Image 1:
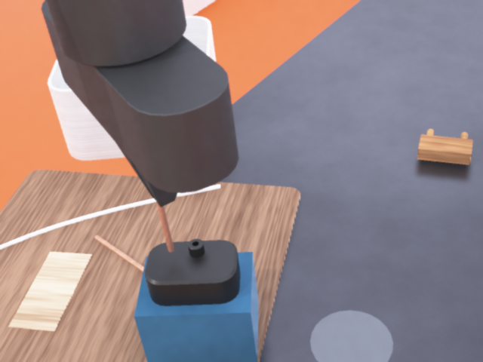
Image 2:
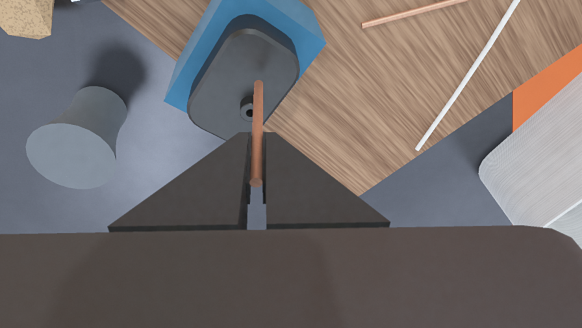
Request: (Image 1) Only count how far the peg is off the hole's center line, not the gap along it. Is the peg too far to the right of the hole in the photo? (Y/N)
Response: N
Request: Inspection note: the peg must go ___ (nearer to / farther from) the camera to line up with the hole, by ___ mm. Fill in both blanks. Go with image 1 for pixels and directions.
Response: Farther from, 1 mm
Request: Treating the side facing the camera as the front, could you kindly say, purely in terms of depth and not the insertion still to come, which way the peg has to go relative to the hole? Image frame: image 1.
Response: Toward the back
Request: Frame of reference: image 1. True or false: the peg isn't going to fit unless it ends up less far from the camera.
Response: False
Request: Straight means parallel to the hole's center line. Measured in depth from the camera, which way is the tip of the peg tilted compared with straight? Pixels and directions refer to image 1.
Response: Away from the camera
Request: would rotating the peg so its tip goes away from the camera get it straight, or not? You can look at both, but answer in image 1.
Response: no
